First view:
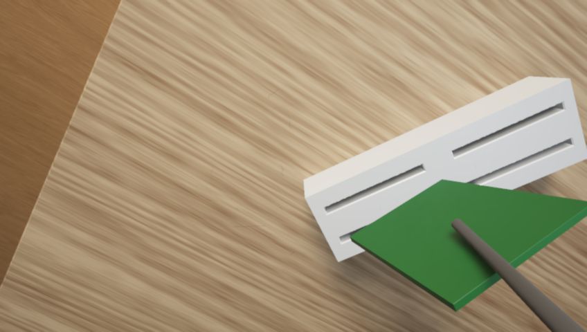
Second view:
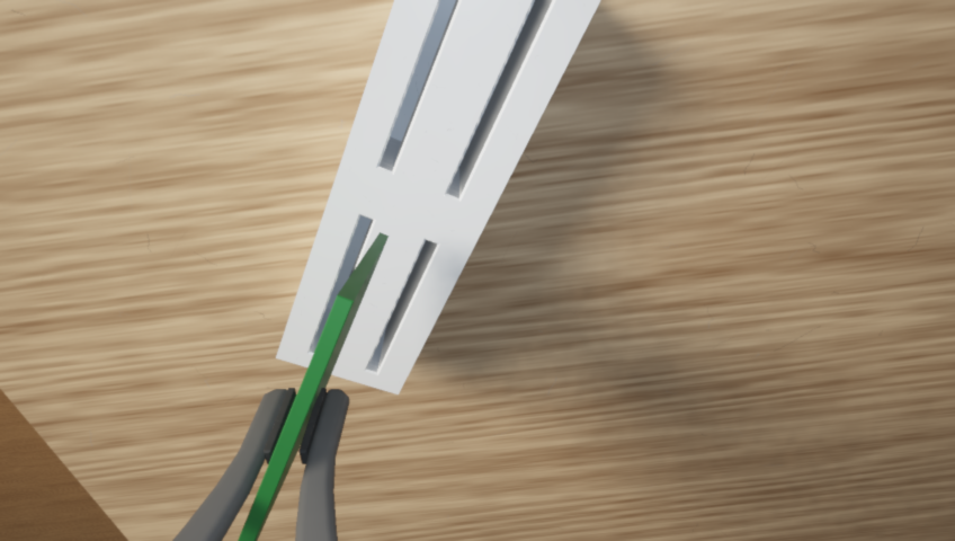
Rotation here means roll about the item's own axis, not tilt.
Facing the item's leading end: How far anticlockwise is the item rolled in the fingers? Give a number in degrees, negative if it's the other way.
+23

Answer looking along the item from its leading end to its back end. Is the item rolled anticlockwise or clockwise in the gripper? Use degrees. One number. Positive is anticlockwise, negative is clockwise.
+23

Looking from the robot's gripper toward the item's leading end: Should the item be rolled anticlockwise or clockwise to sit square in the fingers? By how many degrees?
Anticlockwise, 23°
